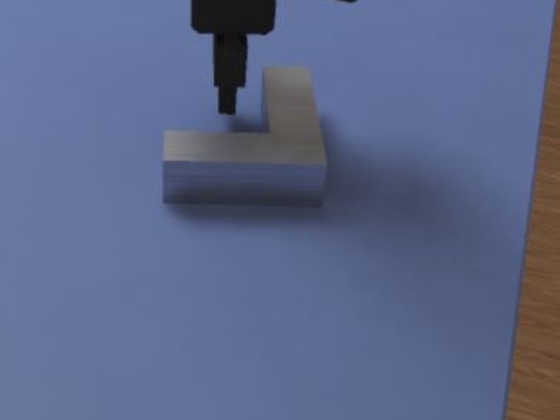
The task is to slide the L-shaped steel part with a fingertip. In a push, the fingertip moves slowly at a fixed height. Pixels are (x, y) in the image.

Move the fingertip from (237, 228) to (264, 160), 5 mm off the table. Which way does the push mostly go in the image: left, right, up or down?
up

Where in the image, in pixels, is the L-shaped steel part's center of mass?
(264, 145)

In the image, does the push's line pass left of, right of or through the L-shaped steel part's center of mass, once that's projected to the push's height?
Through it

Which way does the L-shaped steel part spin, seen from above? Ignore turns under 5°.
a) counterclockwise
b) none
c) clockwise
b
